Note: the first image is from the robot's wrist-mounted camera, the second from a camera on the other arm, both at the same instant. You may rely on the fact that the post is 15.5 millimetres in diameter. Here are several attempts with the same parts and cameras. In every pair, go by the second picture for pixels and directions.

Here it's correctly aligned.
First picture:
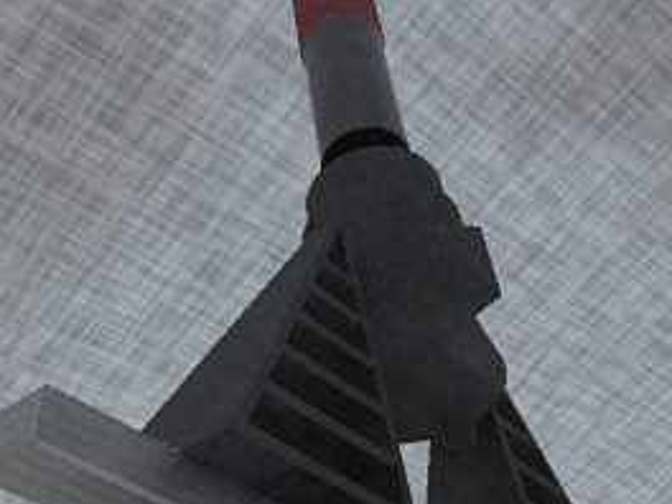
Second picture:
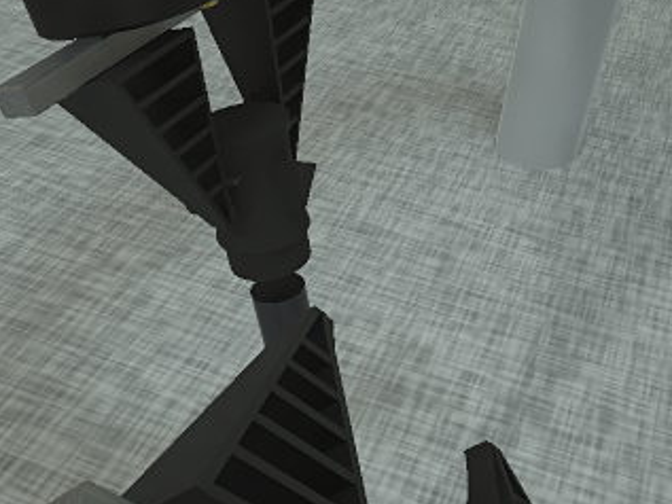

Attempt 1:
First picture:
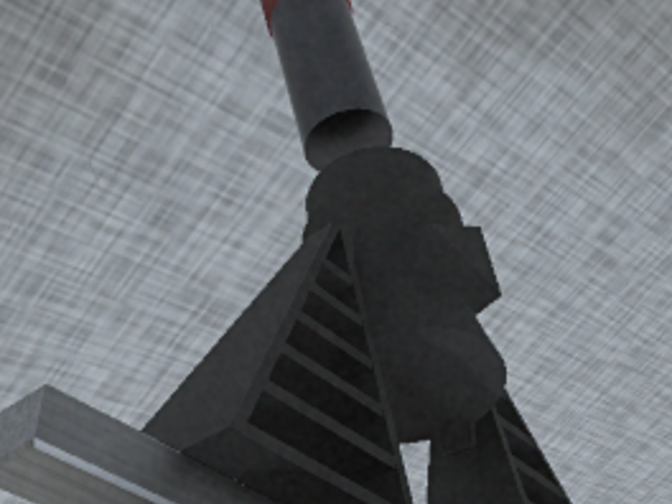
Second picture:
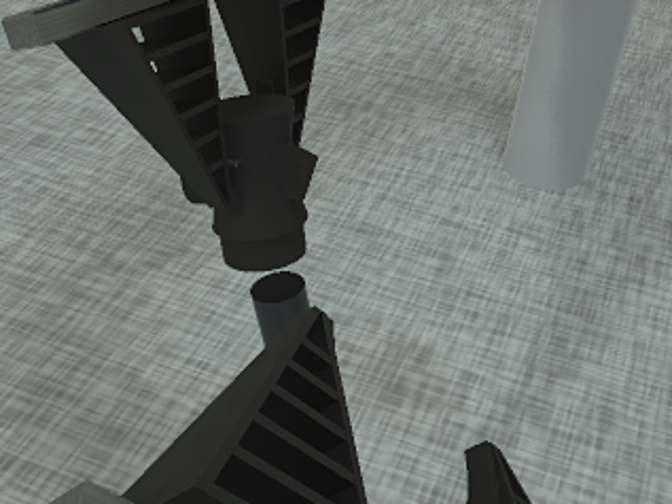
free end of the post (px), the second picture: (277, 286)
